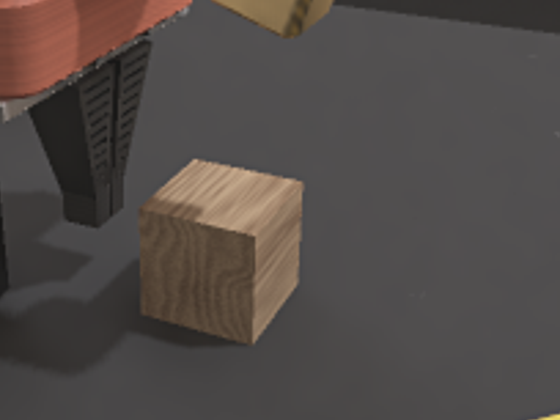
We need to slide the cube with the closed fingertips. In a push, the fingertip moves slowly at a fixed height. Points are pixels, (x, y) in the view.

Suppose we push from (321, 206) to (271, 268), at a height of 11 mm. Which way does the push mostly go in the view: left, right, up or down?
down

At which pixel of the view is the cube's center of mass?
(222, 248)

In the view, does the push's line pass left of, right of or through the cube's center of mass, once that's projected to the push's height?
Right of it

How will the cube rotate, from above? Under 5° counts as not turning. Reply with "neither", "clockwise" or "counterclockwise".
clockwise
